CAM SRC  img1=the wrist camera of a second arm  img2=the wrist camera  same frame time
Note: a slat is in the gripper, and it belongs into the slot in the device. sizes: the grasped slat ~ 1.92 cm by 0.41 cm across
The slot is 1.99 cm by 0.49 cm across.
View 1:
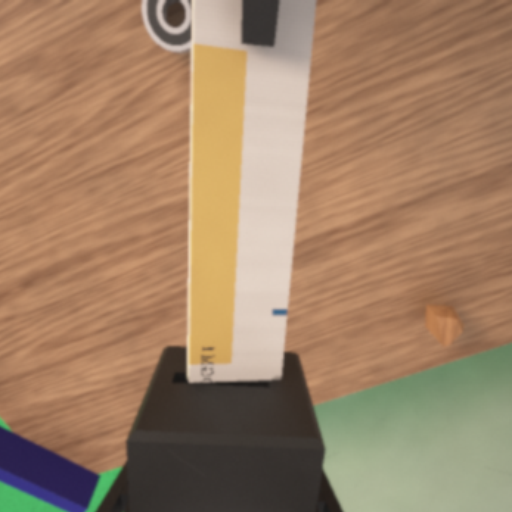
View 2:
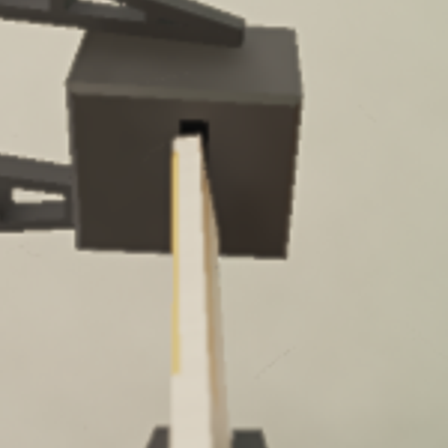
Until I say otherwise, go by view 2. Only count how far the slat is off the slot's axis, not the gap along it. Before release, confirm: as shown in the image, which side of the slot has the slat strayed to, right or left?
Right

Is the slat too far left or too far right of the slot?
right

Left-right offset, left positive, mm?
-1 mm

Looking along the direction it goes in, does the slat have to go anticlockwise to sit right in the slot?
No

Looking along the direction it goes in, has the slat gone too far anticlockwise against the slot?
Yes

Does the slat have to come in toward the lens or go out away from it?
in

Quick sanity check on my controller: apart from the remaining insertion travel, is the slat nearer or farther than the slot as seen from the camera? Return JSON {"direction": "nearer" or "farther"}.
{"direction": "farther"}

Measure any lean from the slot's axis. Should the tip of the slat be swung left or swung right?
It should be swung right.

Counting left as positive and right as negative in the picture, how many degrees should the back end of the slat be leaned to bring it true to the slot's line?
3°
